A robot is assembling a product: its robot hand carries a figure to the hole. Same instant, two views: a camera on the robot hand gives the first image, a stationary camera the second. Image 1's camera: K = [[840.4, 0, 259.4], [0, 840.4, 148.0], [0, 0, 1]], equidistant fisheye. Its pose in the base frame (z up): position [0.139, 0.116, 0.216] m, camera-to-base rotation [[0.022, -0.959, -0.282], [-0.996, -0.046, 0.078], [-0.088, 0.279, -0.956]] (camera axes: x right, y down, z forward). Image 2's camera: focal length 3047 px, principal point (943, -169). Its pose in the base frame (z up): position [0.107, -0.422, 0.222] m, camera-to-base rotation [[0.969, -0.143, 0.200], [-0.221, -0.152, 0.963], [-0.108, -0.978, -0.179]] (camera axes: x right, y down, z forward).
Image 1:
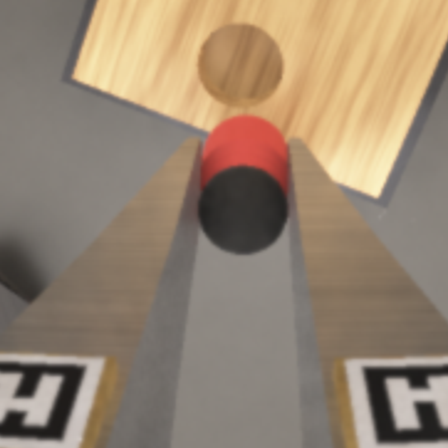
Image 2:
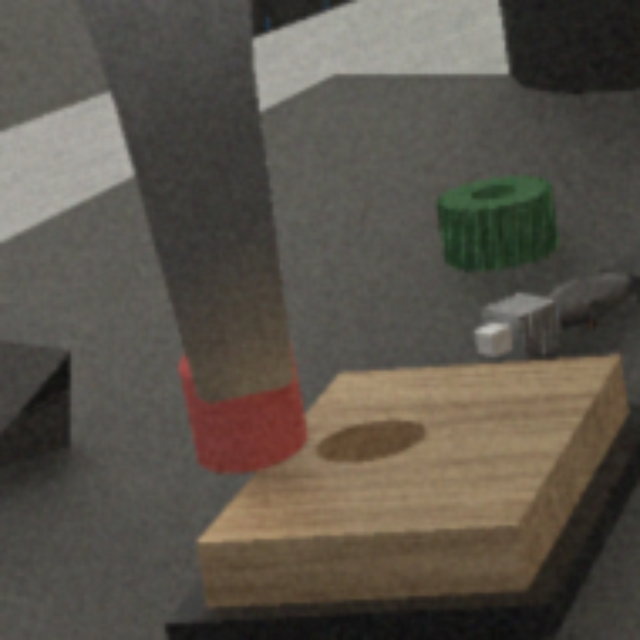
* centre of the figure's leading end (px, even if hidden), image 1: (245, 155)
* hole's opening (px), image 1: (240, 65)
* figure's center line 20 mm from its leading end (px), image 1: (244, 184)
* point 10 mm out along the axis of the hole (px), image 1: (235, 73)
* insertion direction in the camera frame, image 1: [0.09, -0.28, 0.96]
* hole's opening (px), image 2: (370, 441)
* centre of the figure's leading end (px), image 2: (253, 448)
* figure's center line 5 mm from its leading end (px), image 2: (248, 424)
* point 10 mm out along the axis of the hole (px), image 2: (363, 391)
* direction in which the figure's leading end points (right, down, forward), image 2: [0.12, 0.96, 0.27]
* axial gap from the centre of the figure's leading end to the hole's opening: 3 mm
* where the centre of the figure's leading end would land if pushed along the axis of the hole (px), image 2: (256, 465)
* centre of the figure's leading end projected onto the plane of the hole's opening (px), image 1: (247, 151)
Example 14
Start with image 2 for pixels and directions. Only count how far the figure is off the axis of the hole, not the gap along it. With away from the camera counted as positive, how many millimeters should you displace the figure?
1 mm
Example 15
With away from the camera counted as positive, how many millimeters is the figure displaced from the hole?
-1 mm
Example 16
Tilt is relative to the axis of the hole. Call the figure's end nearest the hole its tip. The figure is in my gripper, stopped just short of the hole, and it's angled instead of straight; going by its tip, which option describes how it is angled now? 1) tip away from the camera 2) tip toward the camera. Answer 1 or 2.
1
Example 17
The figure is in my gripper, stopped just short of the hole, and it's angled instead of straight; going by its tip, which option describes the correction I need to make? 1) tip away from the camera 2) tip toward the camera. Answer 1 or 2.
2
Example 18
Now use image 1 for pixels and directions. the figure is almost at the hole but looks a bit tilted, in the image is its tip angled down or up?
its tip is angled up.
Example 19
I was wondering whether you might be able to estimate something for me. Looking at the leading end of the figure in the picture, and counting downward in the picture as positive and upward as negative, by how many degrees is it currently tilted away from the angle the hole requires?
-1.9°
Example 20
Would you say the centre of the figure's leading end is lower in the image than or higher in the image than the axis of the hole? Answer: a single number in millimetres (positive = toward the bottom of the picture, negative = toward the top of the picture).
+21
